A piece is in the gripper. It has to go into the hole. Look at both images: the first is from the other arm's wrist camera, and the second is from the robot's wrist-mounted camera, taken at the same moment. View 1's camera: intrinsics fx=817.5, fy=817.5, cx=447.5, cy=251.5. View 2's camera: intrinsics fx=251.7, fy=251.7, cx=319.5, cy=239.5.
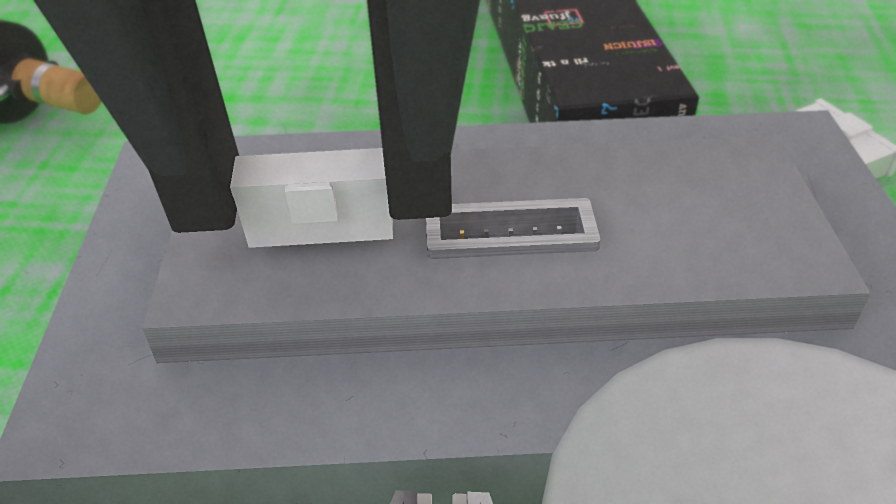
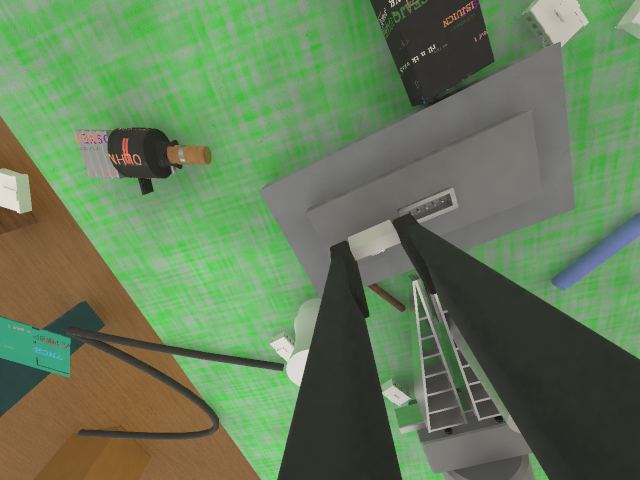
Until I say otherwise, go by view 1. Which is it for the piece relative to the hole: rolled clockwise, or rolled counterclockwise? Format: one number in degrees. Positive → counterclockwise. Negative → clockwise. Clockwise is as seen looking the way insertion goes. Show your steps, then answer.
Across its leading end, its midline runs from (251, 234) to (392, 225)
Matched to the hole, that would run from (251, 233) to (392, 226)
So it's rolled about 1° counterclockwise
Answer: 1

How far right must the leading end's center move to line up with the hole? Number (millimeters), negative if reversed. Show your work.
Leading end at (322, 230), hole at (510, 223)
Gap along the axis ≈ 0.5 mm
Pushed straight in, it lands at (322, 232)
Its miss has a component of 188.5 px left
Scale that way ≈ 5.87 px/mm
Offset = 188.5 / 5.87 = 32.1 mm
Answer: 32.1

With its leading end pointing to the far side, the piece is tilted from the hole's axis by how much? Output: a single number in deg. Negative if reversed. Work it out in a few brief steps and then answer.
Leading end at (322, 230)
10 mm back along its center line: (313, 187)
If it were straight, that would be at (314, 183)
The difference has a component of 3.3 px to the near side
At about 3.87 px/mm, that's 3.3 / 3.87 = 0.9 mm
Its rear end leans asin(0.9 / 10) = 5° that way, so its leading end points to the far side
Answer: 5
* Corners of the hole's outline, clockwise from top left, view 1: (439, 213), (578, 206), (584, 233), (440, 240)
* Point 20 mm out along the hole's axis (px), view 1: (514, 125)
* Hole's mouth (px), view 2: (428, 208)
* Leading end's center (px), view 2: (370, 233)
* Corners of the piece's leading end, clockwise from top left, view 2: (347, 237), (389, 219), (393, 229), (352, 246)
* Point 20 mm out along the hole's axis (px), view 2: (444, 221)
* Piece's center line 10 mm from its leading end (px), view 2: (373, 242)
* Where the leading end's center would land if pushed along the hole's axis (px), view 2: (370, 233)

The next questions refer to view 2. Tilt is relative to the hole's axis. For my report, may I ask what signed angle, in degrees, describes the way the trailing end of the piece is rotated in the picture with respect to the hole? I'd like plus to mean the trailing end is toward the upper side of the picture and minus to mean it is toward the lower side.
-5°
